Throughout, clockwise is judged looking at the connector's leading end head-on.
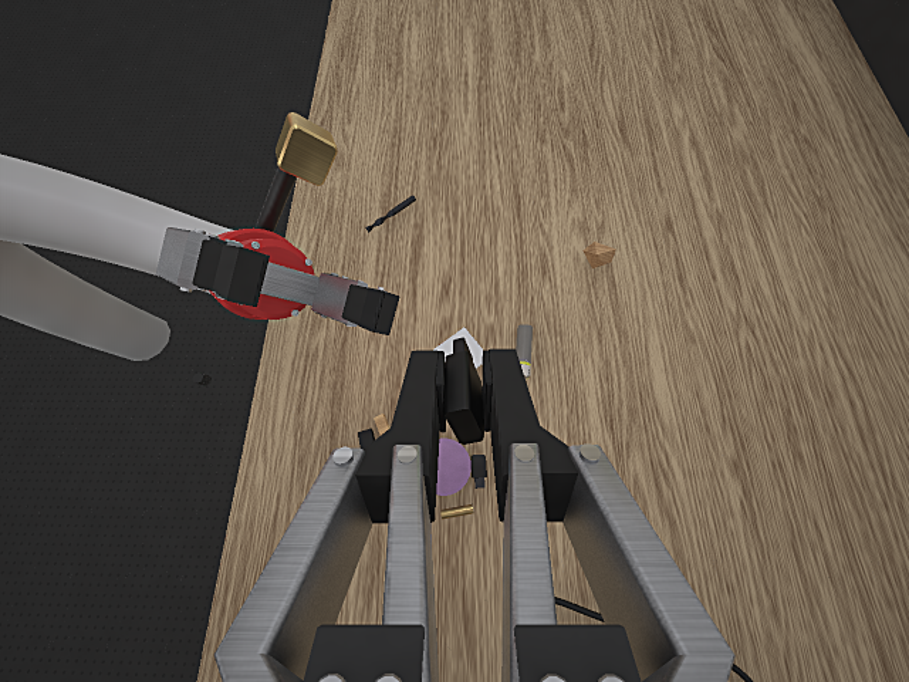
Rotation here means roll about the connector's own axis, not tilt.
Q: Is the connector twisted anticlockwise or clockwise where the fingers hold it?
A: clockwise

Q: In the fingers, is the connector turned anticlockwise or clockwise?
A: clockwise
